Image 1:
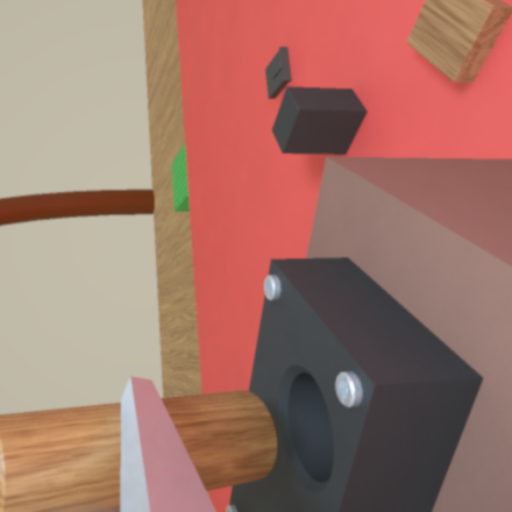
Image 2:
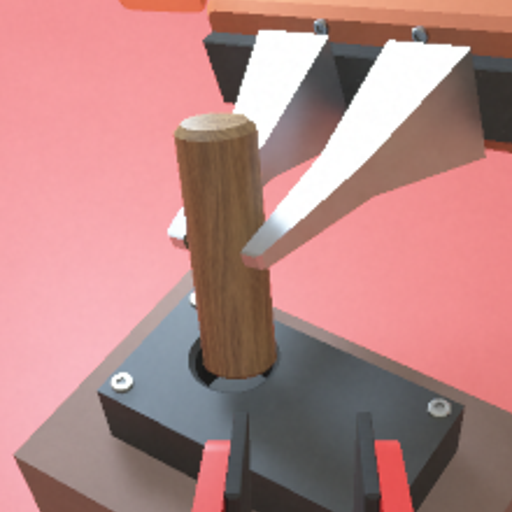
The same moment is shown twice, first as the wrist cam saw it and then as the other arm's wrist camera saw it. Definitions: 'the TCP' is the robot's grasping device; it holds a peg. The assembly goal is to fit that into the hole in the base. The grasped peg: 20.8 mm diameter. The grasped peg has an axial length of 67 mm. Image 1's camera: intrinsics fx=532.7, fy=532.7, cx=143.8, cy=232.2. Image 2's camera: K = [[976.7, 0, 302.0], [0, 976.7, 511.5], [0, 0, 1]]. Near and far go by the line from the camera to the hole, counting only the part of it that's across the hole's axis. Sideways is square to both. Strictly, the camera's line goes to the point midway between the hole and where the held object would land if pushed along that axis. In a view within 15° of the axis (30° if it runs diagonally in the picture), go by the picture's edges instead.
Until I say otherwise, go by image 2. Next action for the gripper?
Swing the peg's back end 21.9° to the near side, pivoting on its tip. Move the peg 1.7 mm left and 11.0 mm to the far side. Then guide it straight in.
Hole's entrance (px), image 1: (302, 426)
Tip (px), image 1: (252, 433)
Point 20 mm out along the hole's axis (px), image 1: (219, 432)
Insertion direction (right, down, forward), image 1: [0.99, -0.01, 0.17]
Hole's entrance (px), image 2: (234, 357)
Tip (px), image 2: (240, 365)
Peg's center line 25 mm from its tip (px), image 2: (231, 282)
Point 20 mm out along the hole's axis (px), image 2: (227, 309)
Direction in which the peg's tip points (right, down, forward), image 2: [0.06, 0.81, 0.58]
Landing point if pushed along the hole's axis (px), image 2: (243, 384)
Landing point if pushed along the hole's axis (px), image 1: (284, 430)
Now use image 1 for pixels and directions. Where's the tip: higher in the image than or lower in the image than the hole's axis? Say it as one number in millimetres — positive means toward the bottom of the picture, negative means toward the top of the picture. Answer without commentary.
0.7
